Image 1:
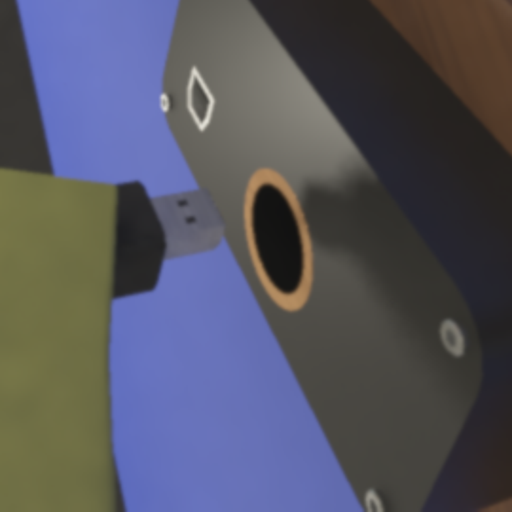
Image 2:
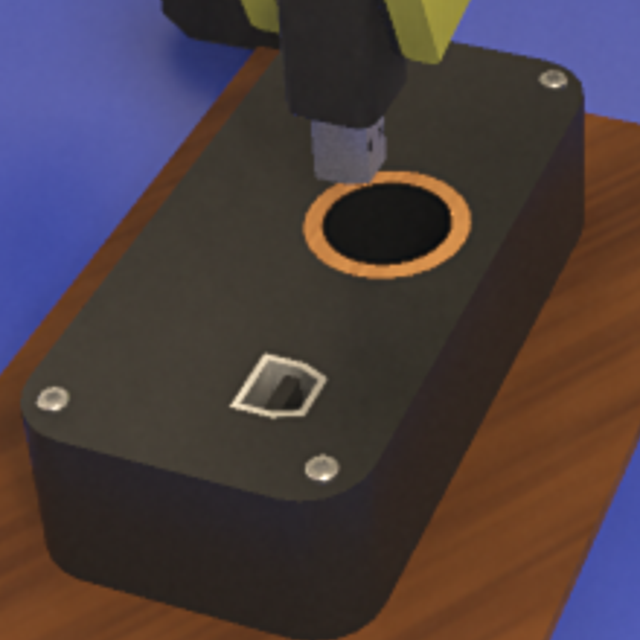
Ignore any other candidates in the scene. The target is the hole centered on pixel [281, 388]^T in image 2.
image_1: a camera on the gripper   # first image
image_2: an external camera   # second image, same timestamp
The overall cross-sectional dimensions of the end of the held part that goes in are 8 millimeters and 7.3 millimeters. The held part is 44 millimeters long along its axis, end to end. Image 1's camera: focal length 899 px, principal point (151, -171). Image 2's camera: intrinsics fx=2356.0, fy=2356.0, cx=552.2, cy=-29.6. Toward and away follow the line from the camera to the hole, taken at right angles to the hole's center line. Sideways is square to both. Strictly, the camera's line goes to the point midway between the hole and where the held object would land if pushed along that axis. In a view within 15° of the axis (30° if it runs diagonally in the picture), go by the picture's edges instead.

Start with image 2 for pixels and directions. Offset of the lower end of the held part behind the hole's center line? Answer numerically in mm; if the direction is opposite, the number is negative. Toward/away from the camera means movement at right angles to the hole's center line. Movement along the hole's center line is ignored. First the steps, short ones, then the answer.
Image 2: leading end at (352, 166), hole at (281, 388)
Image 1: leading end at (212, 221), hole at (199, 101)
Let g be the gap along the axis, d the offset away from image 2's camera, and s the offset to the right in image 2
s ≈ 11.5 mm
In image 2 it looks 27.9 mm out along the axis: 0.73 g + 0.68 d - 0.02 s = 27.9
In image 1 it looks 0.5 mm out along the axis: 0.91 g - 0.39 d + 0.13 s = 0.5
Solving: g = 11.4 mm, d = 29.1 mm
Answer: +29.1

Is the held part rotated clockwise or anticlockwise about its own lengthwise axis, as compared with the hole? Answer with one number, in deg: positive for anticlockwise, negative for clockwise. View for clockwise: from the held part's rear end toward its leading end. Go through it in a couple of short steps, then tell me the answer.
Across its leading end, its midline runs from (327, 161) to (377, 172)
Matched to the hole, that would run from (327, 161) to (378, 172)
So it's rolled about 0°
Answer: 0

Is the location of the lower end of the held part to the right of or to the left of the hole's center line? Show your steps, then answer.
Leading end at (352, 166), hole at (281, 388)
Gap along the axis ≈ 11.5 mm
Pushed straight in, it lands at (357, 233)
Its miss has a component of 88.5 px to the right
Scale that way ≈ 7.67 px/mm
Offset = 88.5 / 7.67 = 11.5 mm
Answer: Right
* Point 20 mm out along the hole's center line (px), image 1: (107, 113)
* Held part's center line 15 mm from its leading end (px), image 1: (131, 237)
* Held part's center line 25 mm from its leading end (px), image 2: (341, 12)
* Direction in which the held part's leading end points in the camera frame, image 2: [0.01, 0.83, 0.55]
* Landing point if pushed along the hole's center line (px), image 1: (271, 209)

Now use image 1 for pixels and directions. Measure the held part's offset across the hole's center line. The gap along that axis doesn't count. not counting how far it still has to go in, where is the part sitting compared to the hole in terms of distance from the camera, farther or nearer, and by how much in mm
nearer, 22.8 mm

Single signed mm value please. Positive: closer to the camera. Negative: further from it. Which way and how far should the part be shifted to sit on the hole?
-22.8
